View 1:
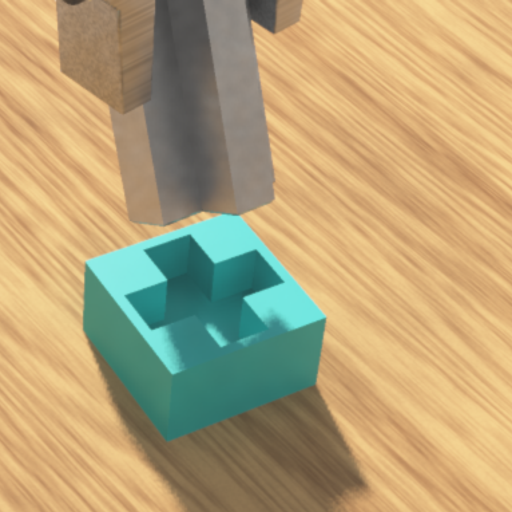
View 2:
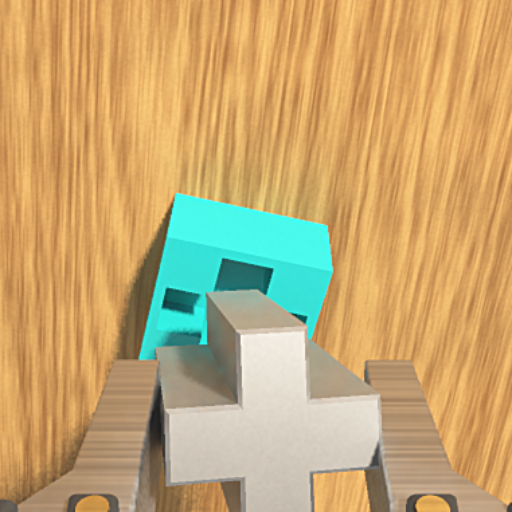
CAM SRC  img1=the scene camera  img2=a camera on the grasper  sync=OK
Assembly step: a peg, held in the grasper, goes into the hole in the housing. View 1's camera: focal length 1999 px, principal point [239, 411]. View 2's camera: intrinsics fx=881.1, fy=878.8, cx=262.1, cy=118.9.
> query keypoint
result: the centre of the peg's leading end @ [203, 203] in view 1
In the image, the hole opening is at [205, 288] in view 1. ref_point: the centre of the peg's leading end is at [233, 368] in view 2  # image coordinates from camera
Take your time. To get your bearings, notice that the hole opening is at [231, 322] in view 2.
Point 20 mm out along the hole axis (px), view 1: [211, 221]
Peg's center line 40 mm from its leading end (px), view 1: [173, 19]
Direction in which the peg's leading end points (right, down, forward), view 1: [0.15, 0.93, 0.34]
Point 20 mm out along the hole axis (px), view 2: [228, 377]
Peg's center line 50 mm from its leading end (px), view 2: [268, 427]
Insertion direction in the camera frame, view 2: [0.01, -0.39, 0.92]
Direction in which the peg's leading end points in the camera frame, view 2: [-0.14, 0.09, 0.99]
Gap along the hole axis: 21.8 mm
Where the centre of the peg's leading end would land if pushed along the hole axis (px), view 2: [237, 309]
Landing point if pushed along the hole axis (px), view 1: [197, 277]
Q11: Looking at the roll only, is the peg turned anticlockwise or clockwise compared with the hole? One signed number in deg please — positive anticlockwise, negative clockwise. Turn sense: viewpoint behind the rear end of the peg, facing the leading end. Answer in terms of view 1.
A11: +14
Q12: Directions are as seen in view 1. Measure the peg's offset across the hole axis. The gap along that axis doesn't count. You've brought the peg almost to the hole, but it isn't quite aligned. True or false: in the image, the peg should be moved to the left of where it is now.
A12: False
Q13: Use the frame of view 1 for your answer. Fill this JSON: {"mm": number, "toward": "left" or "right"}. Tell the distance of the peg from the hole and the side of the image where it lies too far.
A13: {"mm": 2.0, "toward": "left"}
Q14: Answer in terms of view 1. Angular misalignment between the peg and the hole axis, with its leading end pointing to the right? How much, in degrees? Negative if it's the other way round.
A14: +14
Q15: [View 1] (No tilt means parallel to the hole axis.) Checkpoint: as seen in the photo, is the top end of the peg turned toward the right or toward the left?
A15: left
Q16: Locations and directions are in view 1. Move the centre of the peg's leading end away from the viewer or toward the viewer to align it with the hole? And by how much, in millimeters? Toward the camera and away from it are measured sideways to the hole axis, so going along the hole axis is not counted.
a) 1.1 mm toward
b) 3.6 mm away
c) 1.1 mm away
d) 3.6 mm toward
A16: d
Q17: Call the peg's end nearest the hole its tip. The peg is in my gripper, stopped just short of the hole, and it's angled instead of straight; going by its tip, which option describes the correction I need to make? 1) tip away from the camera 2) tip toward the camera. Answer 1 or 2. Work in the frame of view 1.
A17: 1
